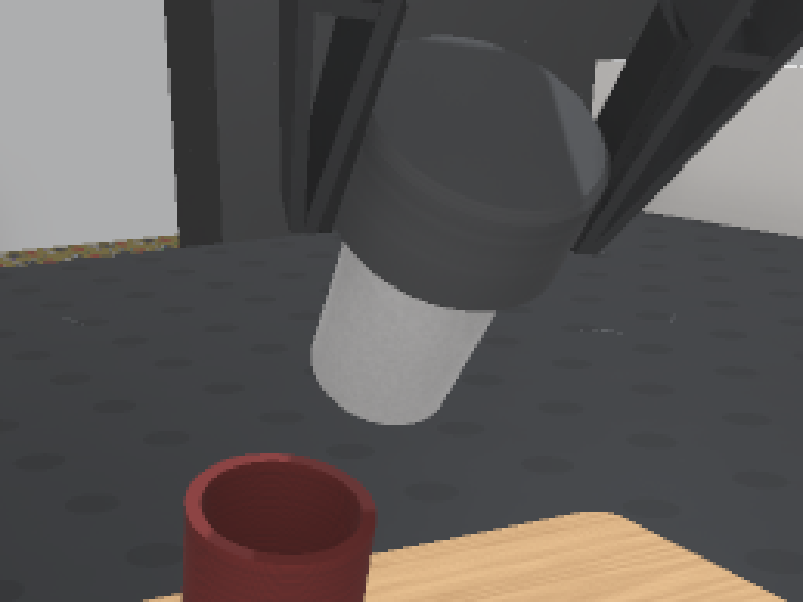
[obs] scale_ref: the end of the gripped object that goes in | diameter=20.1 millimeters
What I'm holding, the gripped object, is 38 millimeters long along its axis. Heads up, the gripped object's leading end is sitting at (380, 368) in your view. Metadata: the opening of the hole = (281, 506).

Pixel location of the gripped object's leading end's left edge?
(311, 350)

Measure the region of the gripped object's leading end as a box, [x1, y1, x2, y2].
[311, 314, 447, 425]

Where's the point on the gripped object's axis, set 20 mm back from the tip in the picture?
(431, 252)

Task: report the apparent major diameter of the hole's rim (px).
162

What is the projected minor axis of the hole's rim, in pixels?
92

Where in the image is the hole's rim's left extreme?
(201, 496)

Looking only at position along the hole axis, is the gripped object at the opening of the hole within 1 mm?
no

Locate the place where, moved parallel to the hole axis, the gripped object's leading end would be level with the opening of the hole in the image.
(369, 443)

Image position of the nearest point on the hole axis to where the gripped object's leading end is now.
(288, 427)

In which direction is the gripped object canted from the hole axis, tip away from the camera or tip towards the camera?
away

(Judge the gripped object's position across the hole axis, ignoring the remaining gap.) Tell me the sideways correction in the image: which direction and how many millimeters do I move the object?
Left, 10.4 mm

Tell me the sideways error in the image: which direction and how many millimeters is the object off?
Right, 10.4 mm

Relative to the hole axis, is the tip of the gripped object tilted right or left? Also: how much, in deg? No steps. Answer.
11° left

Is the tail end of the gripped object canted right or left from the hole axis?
right

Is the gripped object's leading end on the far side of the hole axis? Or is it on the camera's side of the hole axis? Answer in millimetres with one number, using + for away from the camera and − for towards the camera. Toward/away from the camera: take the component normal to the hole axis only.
17.4
